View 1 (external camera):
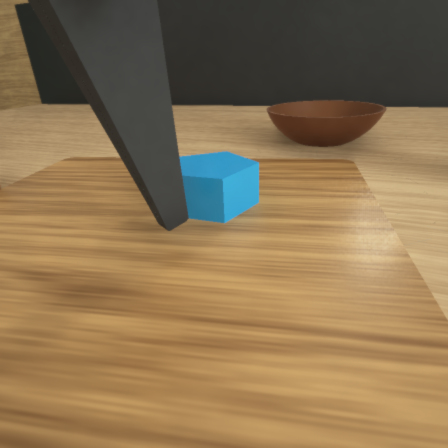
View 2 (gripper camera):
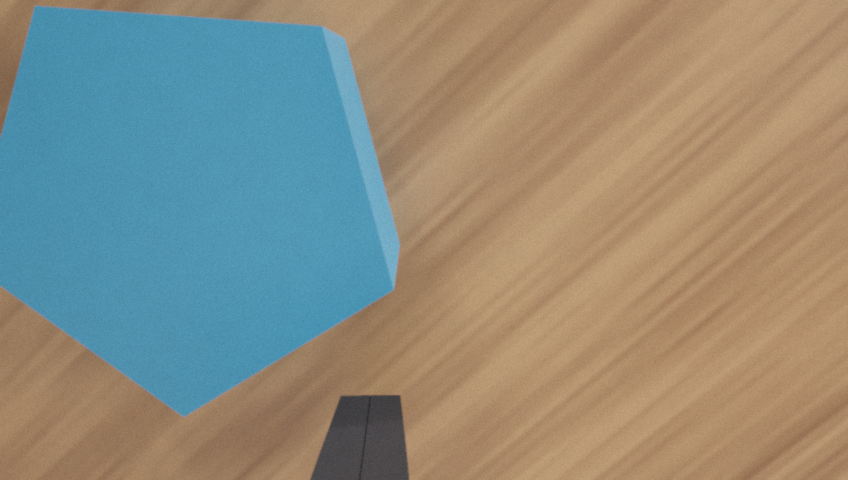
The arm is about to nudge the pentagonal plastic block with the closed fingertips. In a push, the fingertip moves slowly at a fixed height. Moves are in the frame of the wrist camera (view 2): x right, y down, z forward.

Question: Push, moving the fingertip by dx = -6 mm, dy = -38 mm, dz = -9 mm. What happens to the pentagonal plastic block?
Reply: It slides, and turns counterclockwise by about 25° (seen from above).

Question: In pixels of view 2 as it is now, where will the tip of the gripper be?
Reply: (337, 222)

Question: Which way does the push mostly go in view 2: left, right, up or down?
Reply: up
